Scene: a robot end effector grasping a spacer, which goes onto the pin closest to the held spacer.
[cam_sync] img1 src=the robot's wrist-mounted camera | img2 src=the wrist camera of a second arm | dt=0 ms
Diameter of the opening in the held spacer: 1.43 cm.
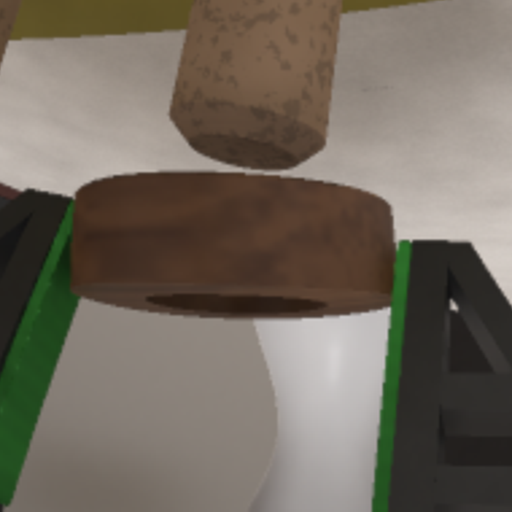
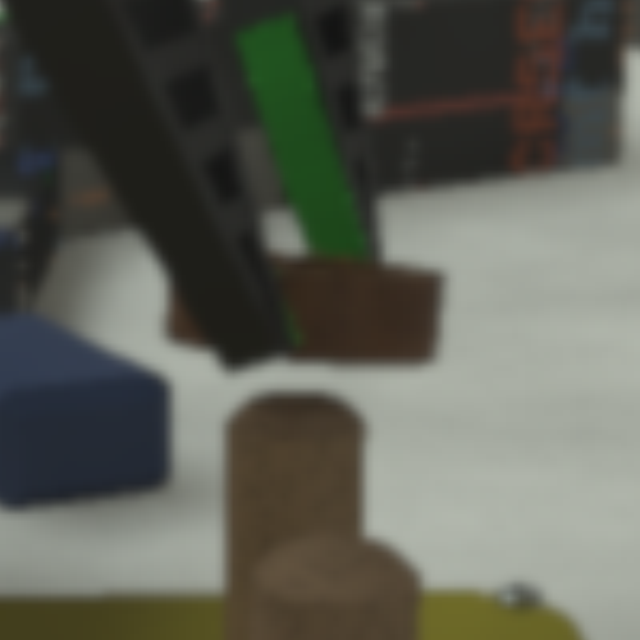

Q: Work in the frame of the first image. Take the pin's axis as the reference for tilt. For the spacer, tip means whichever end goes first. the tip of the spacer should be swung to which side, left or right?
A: right
